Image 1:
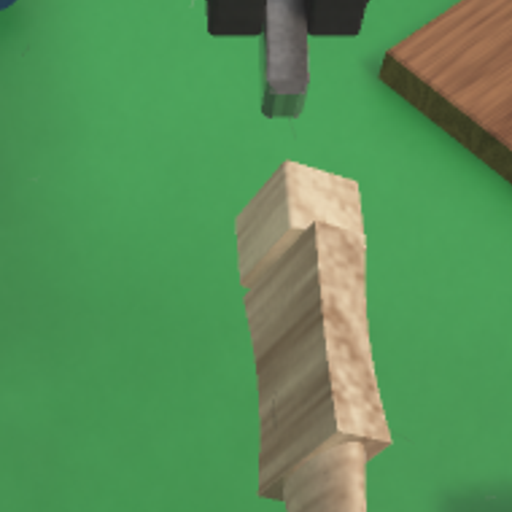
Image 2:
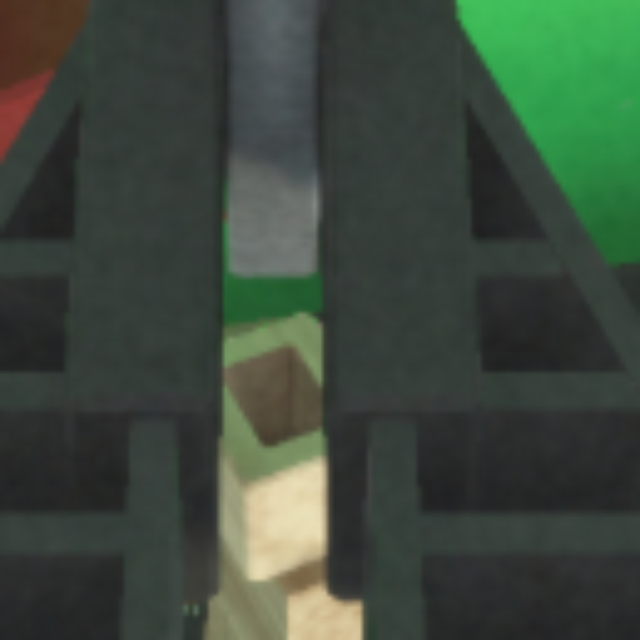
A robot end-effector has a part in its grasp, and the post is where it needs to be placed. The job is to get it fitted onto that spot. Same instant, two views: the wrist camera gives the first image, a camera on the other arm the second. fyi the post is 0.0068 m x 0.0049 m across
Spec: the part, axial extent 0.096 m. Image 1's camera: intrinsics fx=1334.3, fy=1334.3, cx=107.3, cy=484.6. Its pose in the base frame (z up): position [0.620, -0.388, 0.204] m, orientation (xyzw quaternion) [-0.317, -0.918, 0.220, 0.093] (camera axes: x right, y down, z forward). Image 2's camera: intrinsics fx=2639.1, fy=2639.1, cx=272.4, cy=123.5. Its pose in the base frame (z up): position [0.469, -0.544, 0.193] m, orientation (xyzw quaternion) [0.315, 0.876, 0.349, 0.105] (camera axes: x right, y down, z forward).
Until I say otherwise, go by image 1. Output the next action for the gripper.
Tilt the part's tail end 2.5° left and 9.2° away from the camera, pivoting on its leading end. Twist it 24.9° counterclockwise, as seen from its tail end. Shift the part 0.7 mm left and 2.1 mm away from the camera. Then guide it straight on.
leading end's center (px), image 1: [295, 200]
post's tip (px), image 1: [285, 105]
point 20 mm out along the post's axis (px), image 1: [291, 262]
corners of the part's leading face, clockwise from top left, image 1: [285, 157], [360, 180], [304, 239], [232, 219]
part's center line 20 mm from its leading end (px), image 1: [310, 352]
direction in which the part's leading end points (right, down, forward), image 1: [-0.02, -0.89, 0.46]
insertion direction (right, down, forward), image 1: [0.00, -0.95, 0.30]
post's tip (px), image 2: [272, 235]
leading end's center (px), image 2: [279, 395]
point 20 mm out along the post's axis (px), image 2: [272, 419]
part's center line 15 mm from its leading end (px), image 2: [283, 549]
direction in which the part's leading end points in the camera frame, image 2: [-0.02, -0.73, -0.69]
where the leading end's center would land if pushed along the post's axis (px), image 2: [279, 268]
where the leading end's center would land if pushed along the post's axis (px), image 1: [290, 94]
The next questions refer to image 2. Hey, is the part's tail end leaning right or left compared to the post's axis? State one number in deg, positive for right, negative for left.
+1.2
